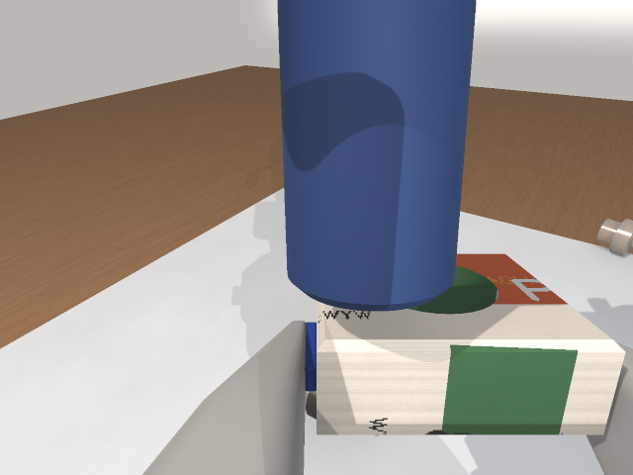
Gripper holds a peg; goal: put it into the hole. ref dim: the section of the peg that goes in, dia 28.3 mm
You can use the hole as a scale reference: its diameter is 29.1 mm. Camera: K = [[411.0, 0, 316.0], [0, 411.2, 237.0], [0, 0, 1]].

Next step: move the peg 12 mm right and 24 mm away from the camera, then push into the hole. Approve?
Not yet. Tilt the peg's tail end 2° toward the camera, pivoting on its tip. Then make that move, and guide it straight in.
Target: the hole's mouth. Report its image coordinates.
(430, 283)
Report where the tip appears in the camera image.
(368, 281)
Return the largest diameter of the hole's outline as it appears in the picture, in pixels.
133 px
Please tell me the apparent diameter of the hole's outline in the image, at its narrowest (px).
51 px
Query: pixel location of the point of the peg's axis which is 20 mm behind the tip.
(370, 165)
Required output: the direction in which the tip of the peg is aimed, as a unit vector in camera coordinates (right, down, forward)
[0.02, 0.96, 0.26]
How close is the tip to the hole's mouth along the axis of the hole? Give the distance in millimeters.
10 mm
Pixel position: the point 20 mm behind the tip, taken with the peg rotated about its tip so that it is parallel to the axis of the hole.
(373, 166)
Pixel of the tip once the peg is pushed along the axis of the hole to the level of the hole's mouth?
(366, 330)
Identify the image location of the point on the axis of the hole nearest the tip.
(434, 242)
